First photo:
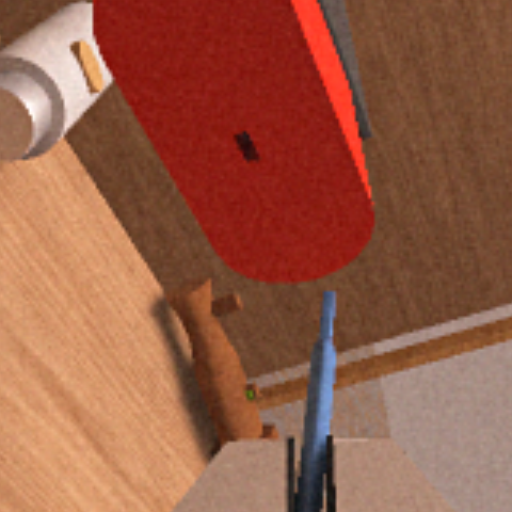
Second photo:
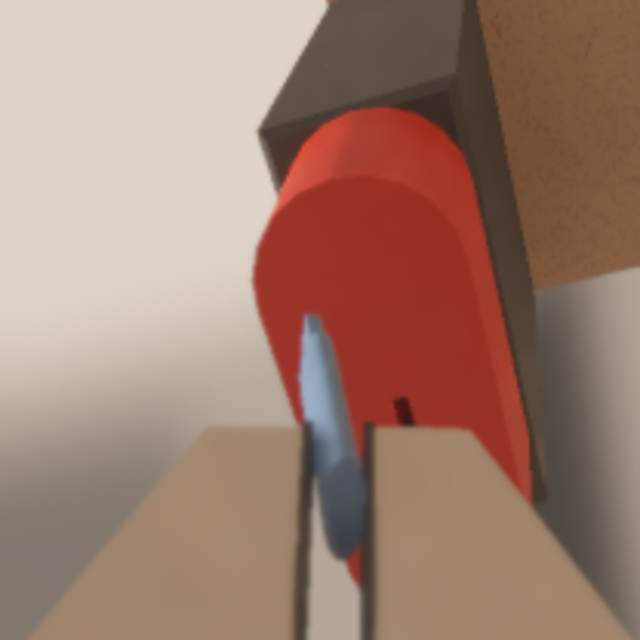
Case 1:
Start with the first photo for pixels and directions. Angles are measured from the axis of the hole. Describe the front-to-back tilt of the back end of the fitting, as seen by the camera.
Leaning away from the camera

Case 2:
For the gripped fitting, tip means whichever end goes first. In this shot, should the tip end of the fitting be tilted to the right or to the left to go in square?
It should be tilted to the left.

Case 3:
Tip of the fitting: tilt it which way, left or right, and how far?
12° to the left

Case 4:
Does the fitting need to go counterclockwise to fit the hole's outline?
Yes

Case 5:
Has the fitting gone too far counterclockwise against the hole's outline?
No

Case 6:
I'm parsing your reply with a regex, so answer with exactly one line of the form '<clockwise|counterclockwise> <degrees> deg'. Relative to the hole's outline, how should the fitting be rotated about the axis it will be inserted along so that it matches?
counterclockwise 18 deg

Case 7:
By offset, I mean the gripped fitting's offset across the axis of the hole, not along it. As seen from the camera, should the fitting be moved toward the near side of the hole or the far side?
near

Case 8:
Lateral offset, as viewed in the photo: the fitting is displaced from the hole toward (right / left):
Right

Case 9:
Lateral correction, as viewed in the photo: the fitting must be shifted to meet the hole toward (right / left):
Left
